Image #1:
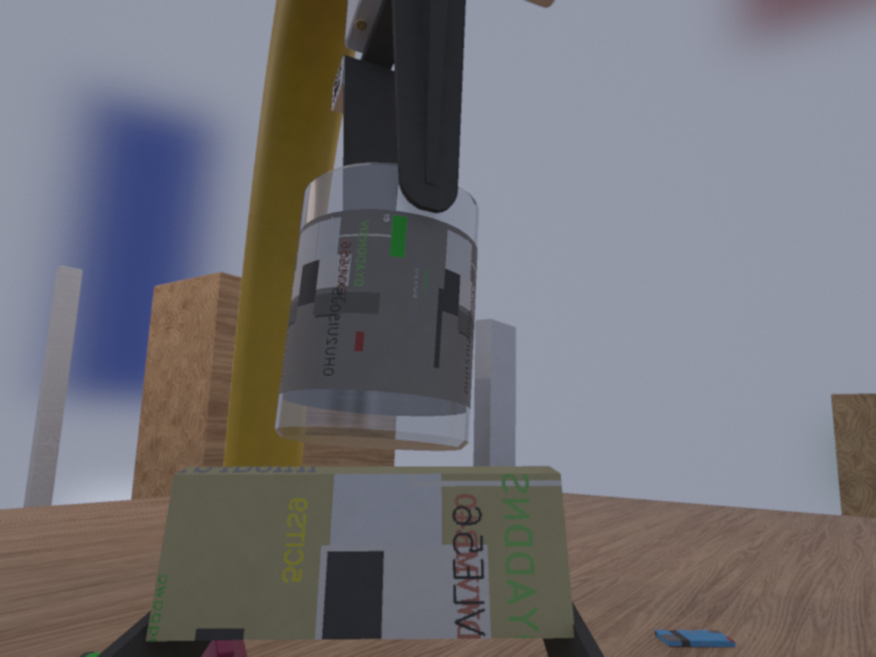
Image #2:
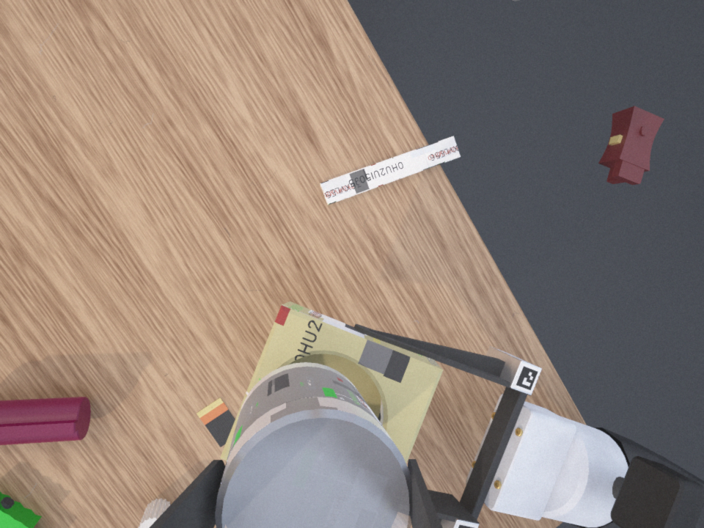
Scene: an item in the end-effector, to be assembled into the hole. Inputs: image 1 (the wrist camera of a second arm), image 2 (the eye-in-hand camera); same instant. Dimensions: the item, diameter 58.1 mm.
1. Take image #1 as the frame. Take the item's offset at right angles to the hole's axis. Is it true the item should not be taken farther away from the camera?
Yes

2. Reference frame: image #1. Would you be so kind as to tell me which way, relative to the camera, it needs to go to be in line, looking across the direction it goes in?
Toward the camera

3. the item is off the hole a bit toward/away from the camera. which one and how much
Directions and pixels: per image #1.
away, 7 mm

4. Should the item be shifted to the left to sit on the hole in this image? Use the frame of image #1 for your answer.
No

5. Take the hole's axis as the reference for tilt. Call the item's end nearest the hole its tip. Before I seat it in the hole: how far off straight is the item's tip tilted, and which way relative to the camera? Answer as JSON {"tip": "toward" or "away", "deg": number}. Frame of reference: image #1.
{"tip": "away", "deg": 9}

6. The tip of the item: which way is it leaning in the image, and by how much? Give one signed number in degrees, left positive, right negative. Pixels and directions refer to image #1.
3°

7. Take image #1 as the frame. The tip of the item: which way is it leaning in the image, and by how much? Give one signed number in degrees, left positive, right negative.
3°

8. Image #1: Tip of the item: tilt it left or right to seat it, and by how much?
Right by 3°
